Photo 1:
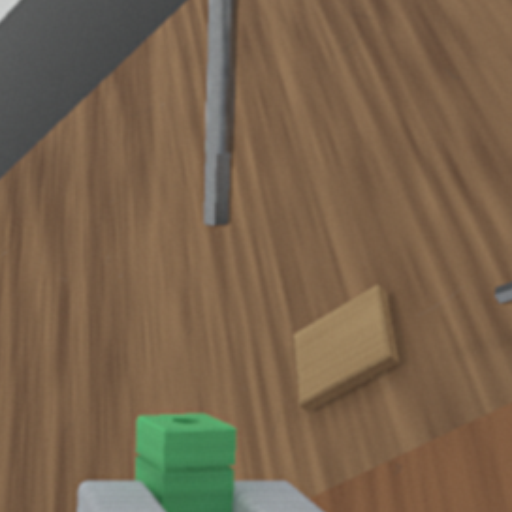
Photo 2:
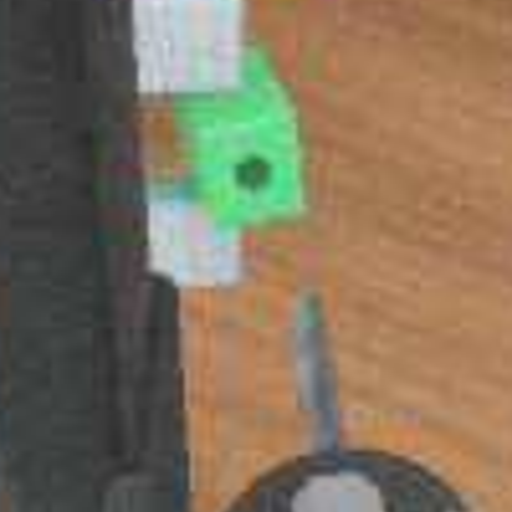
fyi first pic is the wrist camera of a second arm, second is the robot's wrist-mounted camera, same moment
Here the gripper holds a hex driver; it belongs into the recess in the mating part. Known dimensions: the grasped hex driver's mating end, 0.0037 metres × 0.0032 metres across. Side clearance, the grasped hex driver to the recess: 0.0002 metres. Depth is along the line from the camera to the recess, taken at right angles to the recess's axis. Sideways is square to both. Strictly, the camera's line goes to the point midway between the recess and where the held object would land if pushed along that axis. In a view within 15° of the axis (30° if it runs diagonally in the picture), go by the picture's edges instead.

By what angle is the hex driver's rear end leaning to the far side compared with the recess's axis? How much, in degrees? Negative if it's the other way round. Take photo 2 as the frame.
-6
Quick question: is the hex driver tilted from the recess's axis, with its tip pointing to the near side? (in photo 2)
no
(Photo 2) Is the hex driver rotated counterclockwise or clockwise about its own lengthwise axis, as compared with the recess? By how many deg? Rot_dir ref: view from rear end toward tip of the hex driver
clockwise, 8 degrees
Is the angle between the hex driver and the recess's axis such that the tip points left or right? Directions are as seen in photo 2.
right
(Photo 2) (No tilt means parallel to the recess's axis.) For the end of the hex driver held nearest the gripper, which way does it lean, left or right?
left
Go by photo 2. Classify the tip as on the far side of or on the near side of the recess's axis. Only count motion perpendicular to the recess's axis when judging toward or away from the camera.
far side
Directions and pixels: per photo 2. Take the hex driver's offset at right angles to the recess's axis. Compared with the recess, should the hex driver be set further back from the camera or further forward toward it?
Further forward
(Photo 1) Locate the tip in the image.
(217, 224)
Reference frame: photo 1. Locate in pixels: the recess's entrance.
(185, 420)
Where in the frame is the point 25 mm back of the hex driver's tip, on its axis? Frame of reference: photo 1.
(222, 37)
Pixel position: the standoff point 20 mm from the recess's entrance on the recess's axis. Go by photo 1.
(191, 280)
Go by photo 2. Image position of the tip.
(305, 311)
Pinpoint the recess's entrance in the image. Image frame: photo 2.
(253, 173)
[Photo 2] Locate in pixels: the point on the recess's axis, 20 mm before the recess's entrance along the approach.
(286, 244)
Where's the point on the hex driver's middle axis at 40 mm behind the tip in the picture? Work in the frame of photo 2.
(331, 485)
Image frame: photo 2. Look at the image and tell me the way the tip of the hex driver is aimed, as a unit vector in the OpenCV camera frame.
[-0.02, -0.53, 0.85]
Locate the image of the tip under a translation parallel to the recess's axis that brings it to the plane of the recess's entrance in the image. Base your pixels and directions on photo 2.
(258, 207)
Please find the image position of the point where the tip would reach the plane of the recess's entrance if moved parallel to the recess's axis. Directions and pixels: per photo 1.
(209, 419)
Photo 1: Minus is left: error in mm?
3.2 mm
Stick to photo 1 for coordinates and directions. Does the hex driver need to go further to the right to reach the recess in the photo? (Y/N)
N
